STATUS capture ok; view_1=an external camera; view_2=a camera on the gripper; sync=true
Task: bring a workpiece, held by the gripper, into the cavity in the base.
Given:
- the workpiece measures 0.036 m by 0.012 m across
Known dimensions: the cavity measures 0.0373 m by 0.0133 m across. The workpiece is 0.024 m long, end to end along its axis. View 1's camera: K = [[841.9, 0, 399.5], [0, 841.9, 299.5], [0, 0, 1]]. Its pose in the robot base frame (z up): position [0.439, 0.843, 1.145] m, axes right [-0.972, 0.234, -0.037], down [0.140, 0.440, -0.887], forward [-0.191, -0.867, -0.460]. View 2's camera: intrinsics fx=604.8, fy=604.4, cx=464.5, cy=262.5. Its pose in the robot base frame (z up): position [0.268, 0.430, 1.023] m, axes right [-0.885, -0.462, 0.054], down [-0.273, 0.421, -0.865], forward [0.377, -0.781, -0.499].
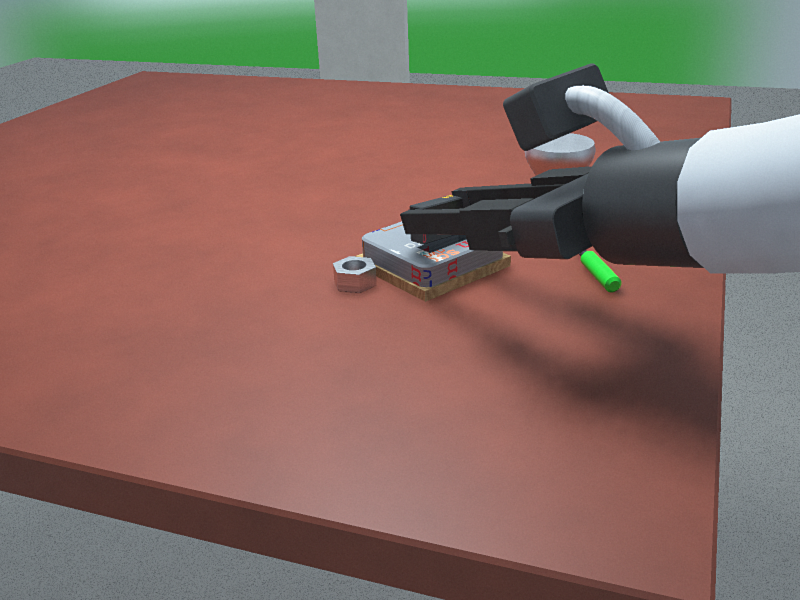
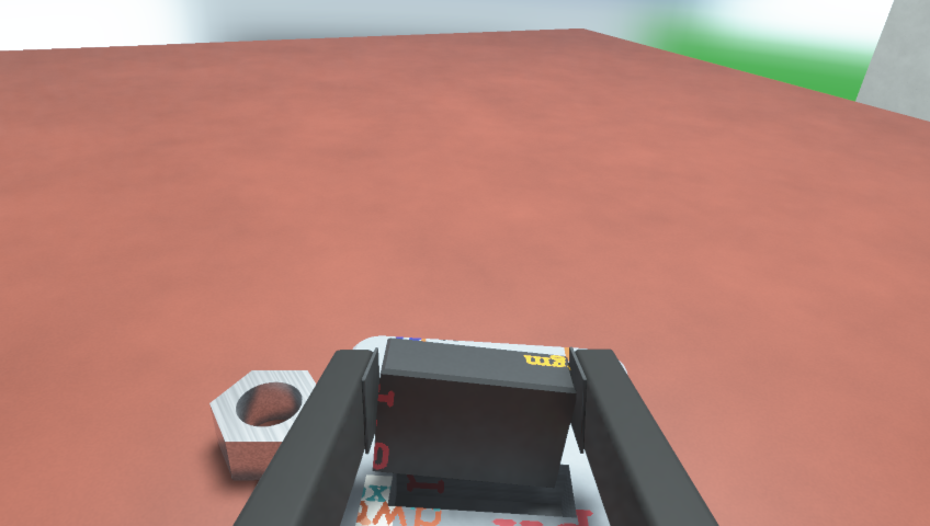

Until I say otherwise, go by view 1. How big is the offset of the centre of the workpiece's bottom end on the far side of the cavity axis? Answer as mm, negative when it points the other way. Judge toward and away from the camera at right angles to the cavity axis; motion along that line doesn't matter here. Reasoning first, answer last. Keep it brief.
View 1: lower end at (437, 237), cavity at (444, 242)
View 2: lower end at (463, 460), cavity at (482, 484)
Let g be the gap along the axis, d the offset away from view 1's camera, and s the offset to the right in view 1
s ≈ -4.6 mm
In view 1 it looks 3.3 mm out along the axis: 0.92 g + 0.4 d = 3.3
In view 2 it looks -4.3 mm across the axis (right is positive): 0.6 d + 0.8 s = -4.3
Solving: g = 4.0 mm, d = -1.0 mm
Answer: -1.0
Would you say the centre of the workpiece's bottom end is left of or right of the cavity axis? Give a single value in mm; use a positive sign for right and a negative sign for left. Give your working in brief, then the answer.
Lower end at (437, 237), cavity at (444, 242)
Gap along the axis ≈ 4.1 mm
Pushed straight in, it lands at (437, 243)
Its miss has a component of 6.9 px left
Scale that way ≈ 1.52 px/mm
Offset = 6.9 / 1.52 = 4.5 mm
Answer: -4.5
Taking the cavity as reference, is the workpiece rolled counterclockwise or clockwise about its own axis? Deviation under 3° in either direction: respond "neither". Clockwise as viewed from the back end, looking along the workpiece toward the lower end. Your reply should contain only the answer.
neither
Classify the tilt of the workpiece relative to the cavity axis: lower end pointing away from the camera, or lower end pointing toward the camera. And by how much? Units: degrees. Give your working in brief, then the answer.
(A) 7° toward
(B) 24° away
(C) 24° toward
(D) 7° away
If it were straight, the workpiece would be seen about 67° from end-on
It's seen about 74° from end-on
Its back end leans 74 - 67 = 7° away from the camera, so its lower end points toward the camera
Answer: A
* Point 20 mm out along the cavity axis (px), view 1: (444, 213)
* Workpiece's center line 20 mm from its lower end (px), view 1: (436, 207)
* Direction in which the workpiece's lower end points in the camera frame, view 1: [0.05, 0.94, 0.35]
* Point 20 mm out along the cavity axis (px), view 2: (489, 412)
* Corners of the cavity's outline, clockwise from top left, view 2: (396, 453), (569, 464), (577, 517), (387, 505)
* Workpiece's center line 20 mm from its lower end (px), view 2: (476, 380)
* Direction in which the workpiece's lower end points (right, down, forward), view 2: [-0.12, 0.90, 0.41]
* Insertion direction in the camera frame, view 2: [-0.05, 0.86, 0.50]
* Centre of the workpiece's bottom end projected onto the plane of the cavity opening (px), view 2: (462, 474)
